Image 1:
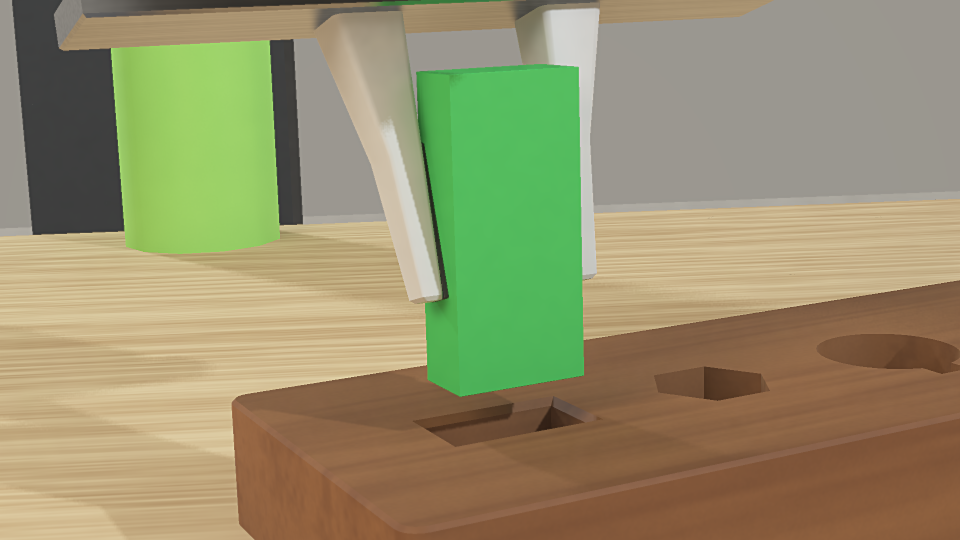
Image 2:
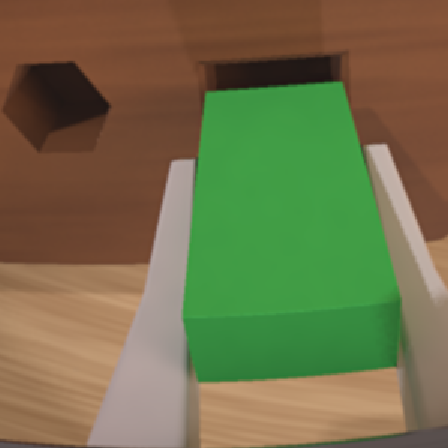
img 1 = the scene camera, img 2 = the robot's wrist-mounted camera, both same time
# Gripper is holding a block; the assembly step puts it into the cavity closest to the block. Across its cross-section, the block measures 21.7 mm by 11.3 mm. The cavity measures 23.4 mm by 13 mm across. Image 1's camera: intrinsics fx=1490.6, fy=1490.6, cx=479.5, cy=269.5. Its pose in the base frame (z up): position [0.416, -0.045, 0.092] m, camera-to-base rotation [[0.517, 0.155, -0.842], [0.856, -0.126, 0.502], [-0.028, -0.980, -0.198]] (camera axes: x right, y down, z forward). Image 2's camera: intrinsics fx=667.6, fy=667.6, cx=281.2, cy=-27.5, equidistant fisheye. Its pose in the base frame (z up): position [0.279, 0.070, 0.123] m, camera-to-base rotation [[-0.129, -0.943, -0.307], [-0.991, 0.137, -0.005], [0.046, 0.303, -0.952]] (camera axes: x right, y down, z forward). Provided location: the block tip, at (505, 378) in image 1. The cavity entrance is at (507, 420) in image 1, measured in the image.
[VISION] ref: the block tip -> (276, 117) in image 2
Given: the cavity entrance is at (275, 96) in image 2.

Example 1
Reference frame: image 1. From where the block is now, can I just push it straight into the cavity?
Yes. It's lined up and straight, so slide it straight in.
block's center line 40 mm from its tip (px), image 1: (498, 122)
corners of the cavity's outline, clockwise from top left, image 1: (422, 421), (550, 398), (592, 418), (459, 443)
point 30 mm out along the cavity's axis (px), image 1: (502, 232)
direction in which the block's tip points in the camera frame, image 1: [0.03, 0.98, 0.19]
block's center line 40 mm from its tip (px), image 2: (290, 293)
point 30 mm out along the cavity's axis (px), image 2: (284, 202)
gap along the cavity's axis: 6.8 mm
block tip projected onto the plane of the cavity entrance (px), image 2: (274, 98)
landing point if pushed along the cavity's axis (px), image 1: (506, 419)
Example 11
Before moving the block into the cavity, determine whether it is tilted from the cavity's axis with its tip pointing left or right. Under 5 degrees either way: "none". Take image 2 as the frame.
none
